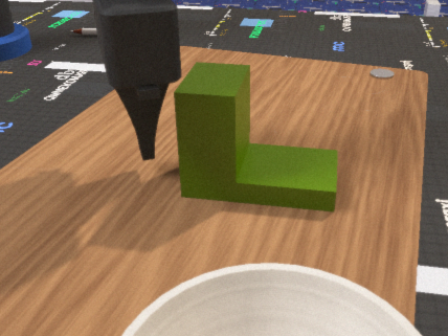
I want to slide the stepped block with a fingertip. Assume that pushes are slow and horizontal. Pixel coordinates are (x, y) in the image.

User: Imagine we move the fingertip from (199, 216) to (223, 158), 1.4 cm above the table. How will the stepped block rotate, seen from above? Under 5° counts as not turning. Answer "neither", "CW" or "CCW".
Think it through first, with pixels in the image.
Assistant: In the image, it goes mostly up.
The center of mass is at (235, 142). Projected to the push's height, it's at (235, 160).
The push's line passes left of the center of mass.
Pushing up, left of the center of mass, turns it clockwise.
Answer: CW
